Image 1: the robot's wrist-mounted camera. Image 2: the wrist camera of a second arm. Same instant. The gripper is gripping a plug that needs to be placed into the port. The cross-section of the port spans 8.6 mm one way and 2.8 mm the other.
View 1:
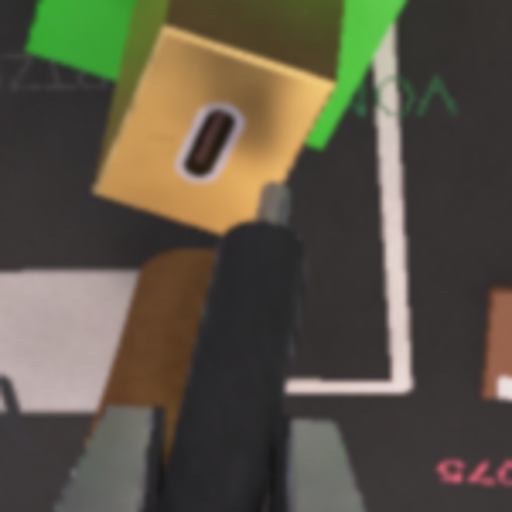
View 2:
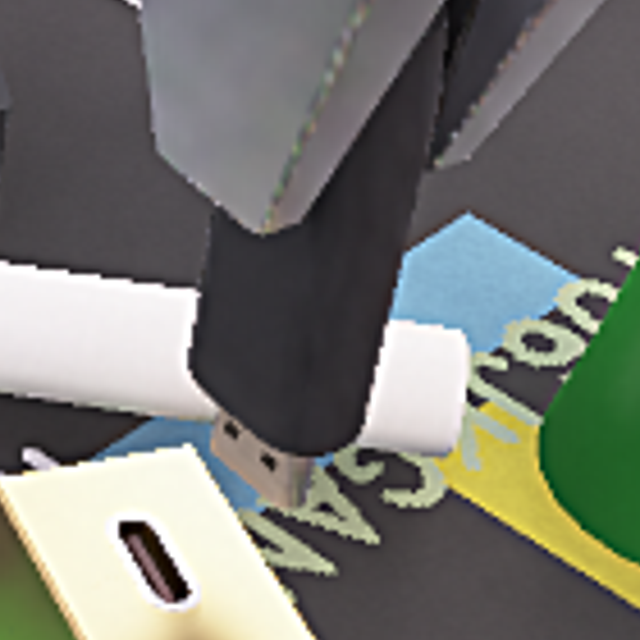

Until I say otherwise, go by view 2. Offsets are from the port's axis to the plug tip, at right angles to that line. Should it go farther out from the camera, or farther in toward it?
Farther in toward the camera, 3.8 mm.
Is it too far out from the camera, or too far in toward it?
Too far out from the camera, 3.8 mm.
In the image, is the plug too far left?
No
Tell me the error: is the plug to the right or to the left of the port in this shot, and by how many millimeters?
To the right, 5.3 millimeters
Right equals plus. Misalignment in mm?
5.3 mm
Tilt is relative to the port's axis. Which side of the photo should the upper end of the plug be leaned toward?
The right.
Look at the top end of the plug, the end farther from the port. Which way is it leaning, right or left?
Left
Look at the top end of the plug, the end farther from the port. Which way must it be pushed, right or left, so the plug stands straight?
Right
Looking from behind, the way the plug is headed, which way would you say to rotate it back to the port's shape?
Clockwise.
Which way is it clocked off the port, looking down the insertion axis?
Counterclockwise
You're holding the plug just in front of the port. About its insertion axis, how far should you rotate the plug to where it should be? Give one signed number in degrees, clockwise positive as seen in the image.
+17°
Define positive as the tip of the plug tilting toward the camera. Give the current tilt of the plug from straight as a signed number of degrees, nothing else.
-2
